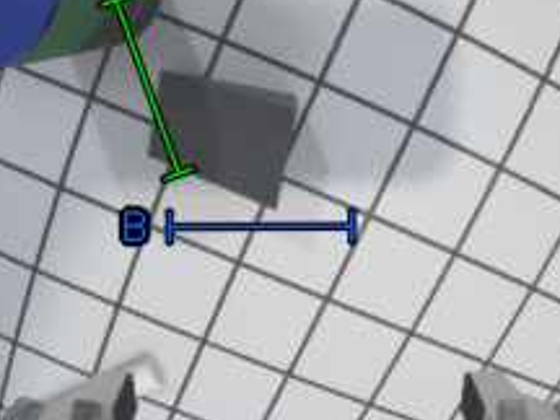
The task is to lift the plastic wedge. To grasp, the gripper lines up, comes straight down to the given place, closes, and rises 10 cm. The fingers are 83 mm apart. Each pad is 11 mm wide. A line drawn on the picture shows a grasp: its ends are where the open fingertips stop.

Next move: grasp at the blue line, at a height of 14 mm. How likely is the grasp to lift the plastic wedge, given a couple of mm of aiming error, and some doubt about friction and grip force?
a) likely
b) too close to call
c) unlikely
c
